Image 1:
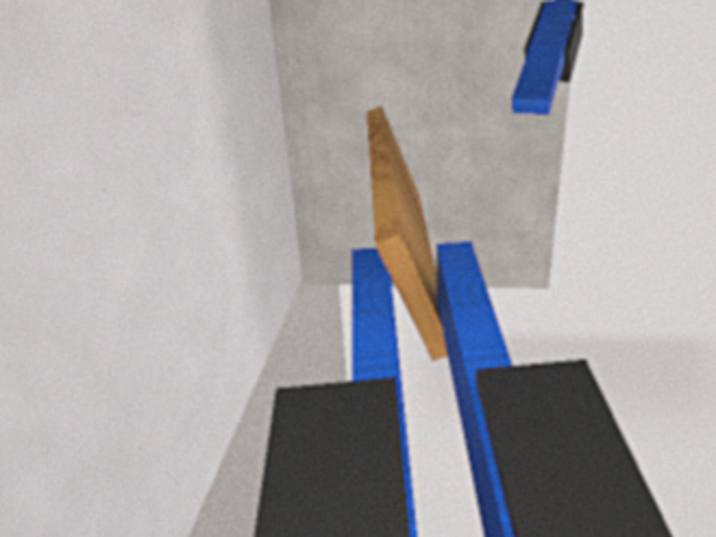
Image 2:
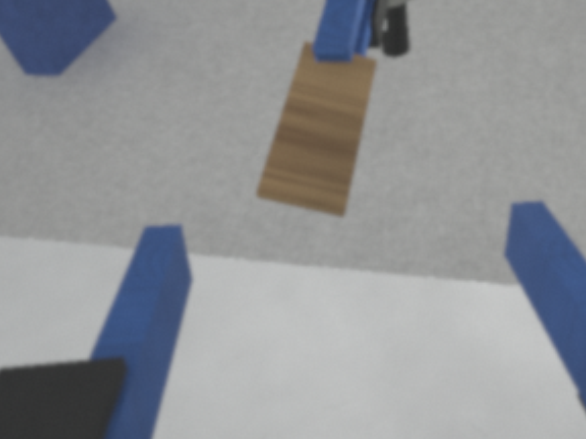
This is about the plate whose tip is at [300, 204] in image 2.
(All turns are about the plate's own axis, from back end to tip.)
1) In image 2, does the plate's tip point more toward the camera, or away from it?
Toward

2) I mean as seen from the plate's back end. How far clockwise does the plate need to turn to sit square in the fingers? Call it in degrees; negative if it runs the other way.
+20
